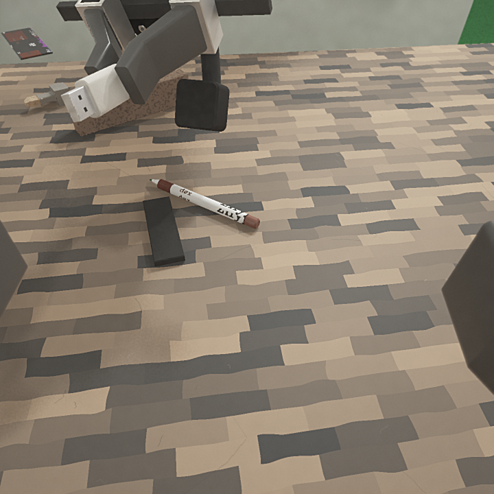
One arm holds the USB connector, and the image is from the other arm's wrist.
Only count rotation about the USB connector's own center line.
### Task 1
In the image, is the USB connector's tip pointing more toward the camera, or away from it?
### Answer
toward
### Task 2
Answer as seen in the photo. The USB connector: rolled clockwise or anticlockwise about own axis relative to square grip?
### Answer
anticlockwise
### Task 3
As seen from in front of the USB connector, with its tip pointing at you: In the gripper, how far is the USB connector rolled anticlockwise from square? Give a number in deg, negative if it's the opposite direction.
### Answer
+11.0
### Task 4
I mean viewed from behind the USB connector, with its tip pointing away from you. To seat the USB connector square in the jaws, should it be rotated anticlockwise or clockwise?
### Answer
anticlockwise
